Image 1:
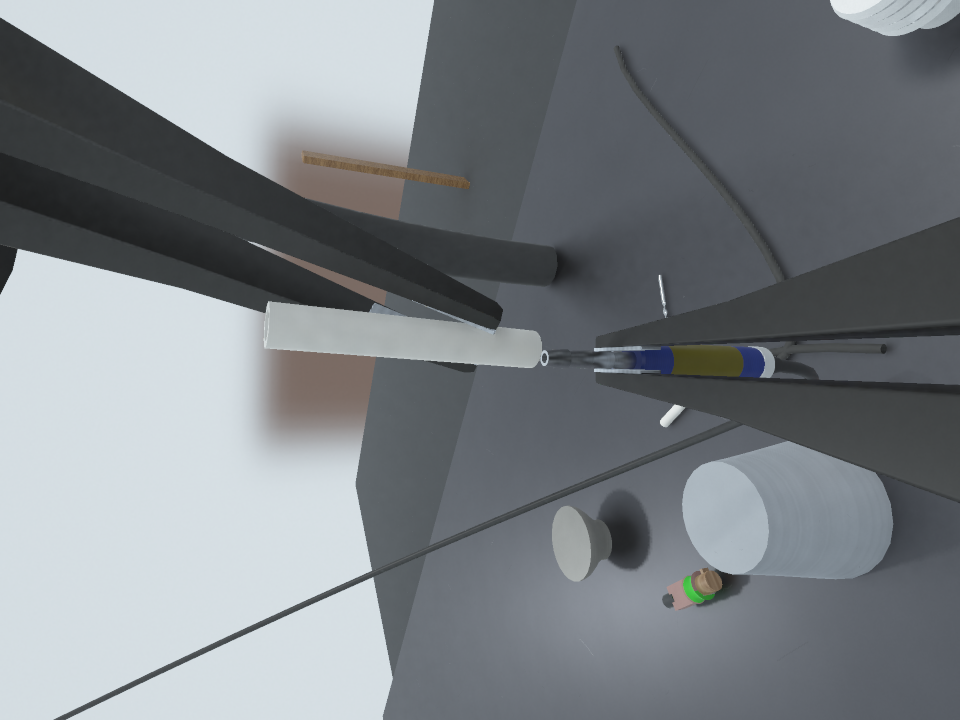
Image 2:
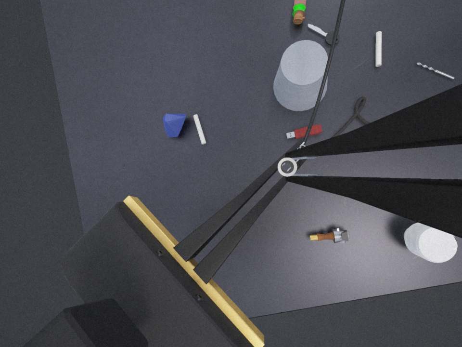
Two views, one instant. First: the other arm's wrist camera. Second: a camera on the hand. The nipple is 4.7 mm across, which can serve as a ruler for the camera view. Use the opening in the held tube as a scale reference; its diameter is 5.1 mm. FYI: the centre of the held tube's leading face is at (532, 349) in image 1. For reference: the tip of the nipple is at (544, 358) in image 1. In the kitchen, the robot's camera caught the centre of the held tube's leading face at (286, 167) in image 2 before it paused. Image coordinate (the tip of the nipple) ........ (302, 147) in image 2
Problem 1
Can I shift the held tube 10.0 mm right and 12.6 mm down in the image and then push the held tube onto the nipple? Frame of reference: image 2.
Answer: No. That move goes the wrong way. Swing the held tube's rear end 4 deg up in the image, pivoting on its leading end. Move the held tube 10.0 mm right and 12.6 mm up in the image. Then guide it straight on.
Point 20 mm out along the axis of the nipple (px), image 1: (464, 355)
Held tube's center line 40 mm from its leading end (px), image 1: (327, 330)
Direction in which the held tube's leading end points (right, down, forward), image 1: [0.89, 0.07, 0.45]
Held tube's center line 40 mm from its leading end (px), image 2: (287, 167)
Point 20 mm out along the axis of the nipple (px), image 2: (305, 142)
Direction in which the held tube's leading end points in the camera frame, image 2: [0.20, -0.02, 0.98]
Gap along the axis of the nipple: 12.1 mm
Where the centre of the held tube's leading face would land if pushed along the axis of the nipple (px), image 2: (286, 168)
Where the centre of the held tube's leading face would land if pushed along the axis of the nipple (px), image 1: (584, 351)
